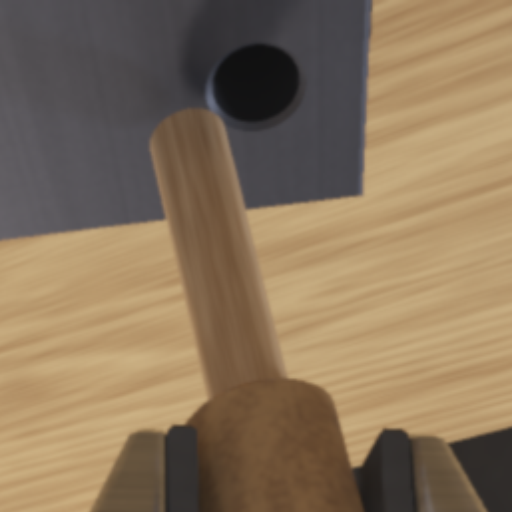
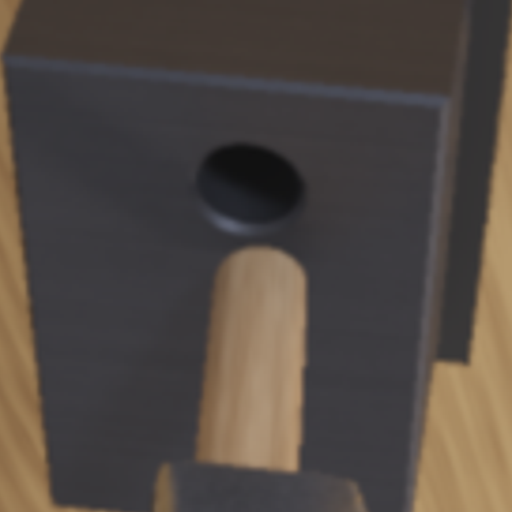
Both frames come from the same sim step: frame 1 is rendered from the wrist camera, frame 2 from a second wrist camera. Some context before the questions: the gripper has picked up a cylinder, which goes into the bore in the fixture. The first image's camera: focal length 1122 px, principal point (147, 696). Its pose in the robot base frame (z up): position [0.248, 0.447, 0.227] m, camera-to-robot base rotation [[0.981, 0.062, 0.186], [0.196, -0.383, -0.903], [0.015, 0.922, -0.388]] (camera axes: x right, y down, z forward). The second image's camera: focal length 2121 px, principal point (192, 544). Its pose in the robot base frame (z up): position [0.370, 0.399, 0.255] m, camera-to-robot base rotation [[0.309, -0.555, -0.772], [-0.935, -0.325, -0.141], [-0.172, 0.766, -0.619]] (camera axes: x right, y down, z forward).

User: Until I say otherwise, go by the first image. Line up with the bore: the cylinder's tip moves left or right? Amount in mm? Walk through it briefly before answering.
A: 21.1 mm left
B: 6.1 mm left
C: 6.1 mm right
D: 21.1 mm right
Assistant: Tip at (185, 131), bore at (256, 88)
Gap along the axis ≈ 2.4 mm
Pushed straight in, it lands at (184, 112)
Its miss has a component of 72.3 px left
Scale that way ≈ 11.85 px/mm
Offset = 72.3 / 11.85 = 6.1 mm
=> C

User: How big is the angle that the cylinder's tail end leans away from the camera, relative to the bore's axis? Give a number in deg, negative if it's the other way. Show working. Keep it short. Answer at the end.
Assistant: Tip at (185, 131)
30 mm back along its center line: (259, 438)
If it were straight, that would be at (197, 424)
The difference has a component of 24.3 px away from the camera
At about 7.96 px/mm, that's 24.3 / 7.96 = 3.1 mm
Its tail end leans asin(3.1 / 30) = 6° that way, so its tip points towards the camera
=> 6

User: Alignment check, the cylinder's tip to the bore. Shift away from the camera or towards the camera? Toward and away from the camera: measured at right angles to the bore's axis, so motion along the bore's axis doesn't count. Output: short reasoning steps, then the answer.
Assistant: The first image: tip at (185, 131), bore at (256, 88)
The second image: tip at (260, 279), bore at (247, 189)
Let g be the gap along the axis, d the offset away from the first image's camera, and s the offset to the right in the first image
s ≈ -6.1 mm
In the first image it looks 2.4 mm out along the axis: 0.63 g + 0.78 d + 0.03 s = 2.4
In the second image it looks 2.4 mm across the axis (right is positive): 0.99 d - 0.14 s = 2.4
Solving: g = 2.2 mm, d = 1.6 mm
=> towards
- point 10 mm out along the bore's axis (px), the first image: (262, 177)
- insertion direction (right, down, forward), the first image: [-0.02, -0.92, 0.39]
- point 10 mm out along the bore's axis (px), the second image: (223, 288)
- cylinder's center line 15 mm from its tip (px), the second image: (250, 410)
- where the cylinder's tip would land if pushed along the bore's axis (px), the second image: (265, 256)

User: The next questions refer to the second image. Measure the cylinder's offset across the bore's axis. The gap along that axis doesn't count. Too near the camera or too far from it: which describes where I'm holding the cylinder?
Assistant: Too far from it.
